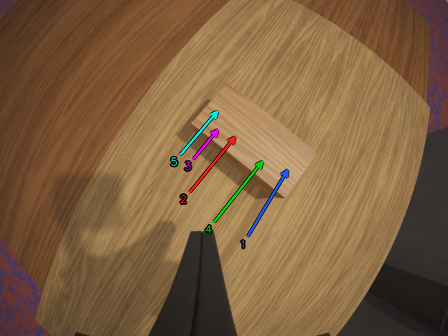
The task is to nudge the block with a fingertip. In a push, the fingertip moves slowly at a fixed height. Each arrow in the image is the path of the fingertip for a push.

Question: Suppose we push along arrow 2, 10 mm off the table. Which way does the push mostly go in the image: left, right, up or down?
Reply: up

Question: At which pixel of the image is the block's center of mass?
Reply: (252, 144)

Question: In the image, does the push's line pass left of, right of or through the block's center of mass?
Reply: Left of it

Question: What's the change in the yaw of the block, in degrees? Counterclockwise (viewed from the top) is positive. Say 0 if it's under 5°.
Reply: -24
